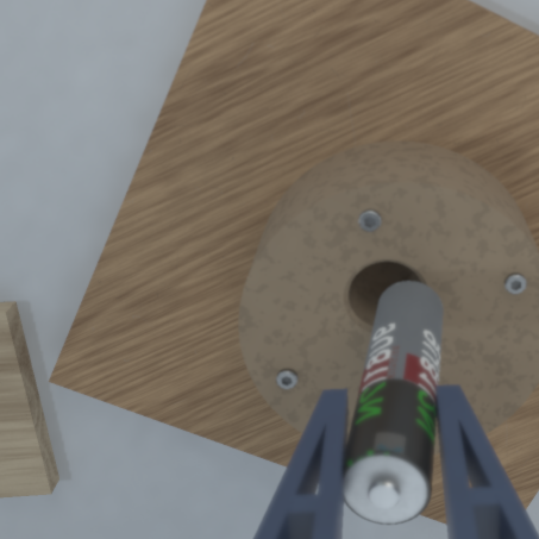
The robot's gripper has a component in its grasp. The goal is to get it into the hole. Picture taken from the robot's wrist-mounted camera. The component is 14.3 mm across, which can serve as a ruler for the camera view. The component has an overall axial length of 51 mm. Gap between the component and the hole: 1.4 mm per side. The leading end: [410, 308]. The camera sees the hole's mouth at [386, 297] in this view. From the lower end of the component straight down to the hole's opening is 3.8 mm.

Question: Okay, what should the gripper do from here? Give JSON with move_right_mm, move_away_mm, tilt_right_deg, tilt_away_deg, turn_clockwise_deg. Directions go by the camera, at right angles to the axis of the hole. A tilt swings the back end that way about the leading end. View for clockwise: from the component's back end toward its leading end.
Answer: {"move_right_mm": -5.2, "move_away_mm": -0.8, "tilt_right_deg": 7, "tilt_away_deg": 0, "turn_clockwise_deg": 0}
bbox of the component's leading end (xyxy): [378, 280, 443, 336]
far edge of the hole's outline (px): [388, 330]
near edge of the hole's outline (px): [384, 263]
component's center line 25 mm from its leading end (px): [400, 383]
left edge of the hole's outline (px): [348, 299]
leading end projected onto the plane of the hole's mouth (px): [409, 299]
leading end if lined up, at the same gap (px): [386, 307]
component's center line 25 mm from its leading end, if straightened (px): [415, 382]
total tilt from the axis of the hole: 7°
